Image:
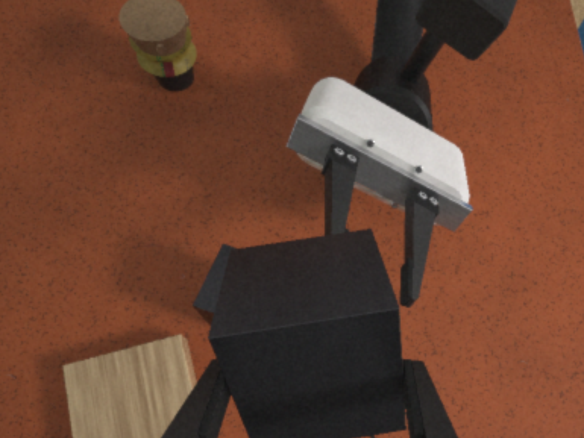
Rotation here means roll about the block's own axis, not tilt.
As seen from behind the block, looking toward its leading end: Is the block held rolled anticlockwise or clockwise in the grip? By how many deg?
Anticlockwise, 8 degrees
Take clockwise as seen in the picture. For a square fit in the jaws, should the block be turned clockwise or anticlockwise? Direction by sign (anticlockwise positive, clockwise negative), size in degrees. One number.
-8
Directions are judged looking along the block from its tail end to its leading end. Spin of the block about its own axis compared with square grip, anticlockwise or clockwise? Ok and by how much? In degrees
Anticlockwise, 8 degrees
